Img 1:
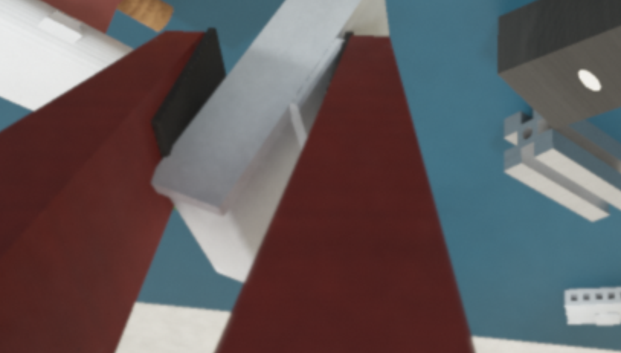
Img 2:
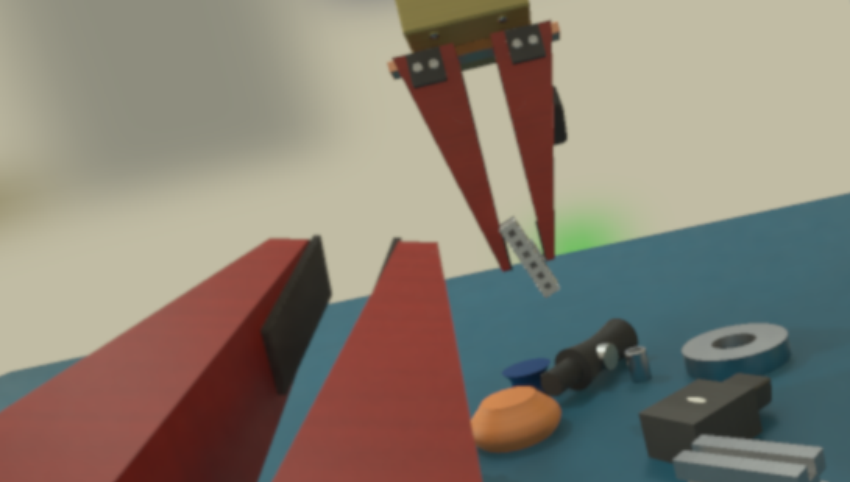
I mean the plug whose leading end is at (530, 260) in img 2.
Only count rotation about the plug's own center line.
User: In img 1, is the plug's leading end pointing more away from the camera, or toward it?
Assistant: away
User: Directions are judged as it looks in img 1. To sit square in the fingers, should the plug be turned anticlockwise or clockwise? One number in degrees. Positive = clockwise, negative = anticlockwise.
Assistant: -20
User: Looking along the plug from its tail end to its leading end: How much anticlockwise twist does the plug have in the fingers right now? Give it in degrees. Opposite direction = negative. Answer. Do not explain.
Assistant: -20
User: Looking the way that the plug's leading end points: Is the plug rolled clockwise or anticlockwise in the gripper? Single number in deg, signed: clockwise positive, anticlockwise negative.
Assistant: +20
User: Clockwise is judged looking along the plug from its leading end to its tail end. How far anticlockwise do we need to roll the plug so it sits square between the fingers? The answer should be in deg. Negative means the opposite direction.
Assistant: -20
